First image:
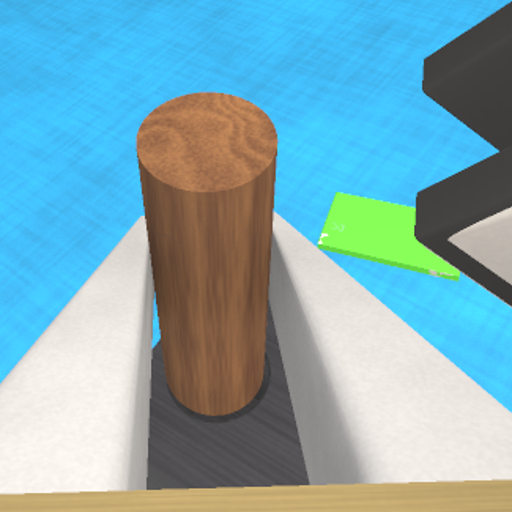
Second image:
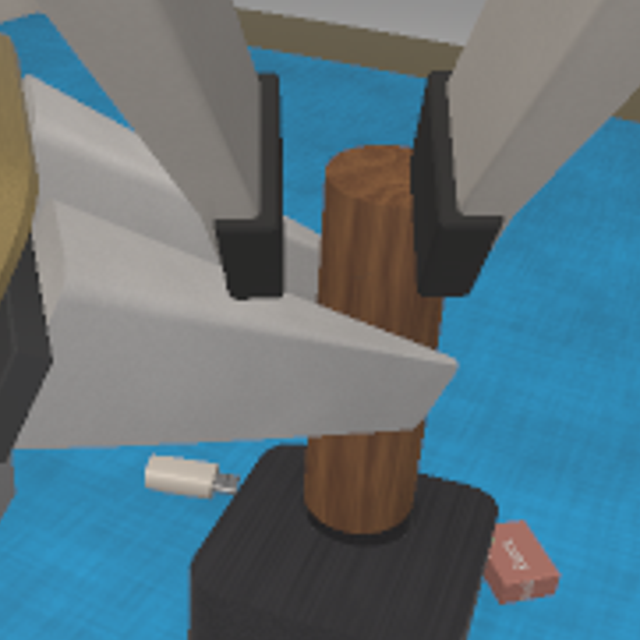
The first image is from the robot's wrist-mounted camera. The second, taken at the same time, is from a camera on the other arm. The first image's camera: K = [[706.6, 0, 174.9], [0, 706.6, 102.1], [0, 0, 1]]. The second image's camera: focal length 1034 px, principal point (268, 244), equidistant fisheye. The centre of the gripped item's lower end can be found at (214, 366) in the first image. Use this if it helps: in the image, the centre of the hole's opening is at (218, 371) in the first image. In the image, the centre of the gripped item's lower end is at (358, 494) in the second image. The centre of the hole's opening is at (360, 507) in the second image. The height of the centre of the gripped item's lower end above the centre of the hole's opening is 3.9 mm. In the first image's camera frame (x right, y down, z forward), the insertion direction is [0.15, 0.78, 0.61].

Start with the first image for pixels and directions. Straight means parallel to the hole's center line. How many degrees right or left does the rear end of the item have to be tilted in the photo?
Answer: 5° left.
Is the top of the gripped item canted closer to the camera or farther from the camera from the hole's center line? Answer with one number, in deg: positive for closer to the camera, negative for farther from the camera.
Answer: +4
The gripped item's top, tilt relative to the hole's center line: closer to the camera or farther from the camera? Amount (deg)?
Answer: 4 deg closer
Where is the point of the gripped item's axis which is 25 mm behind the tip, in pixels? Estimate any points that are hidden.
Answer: (212, 315)
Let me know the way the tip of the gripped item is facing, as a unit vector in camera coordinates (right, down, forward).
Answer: [0.05, 0.75, 0.66]
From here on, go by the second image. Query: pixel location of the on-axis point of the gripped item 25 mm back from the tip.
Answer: (367, 415)
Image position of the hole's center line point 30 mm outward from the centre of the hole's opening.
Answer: (374, 405)
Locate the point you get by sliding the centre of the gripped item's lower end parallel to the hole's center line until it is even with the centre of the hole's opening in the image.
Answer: (356, 506)
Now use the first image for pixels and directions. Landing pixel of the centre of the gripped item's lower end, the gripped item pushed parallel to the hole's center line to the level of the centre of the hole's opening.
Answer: (215, 374)
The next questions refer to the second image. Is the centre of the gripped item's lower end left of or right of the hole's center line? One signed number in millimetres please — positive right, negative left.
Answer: -0.9
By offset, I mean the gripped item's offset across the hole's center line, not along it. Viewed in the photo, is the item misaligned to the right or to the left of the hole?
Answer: Left
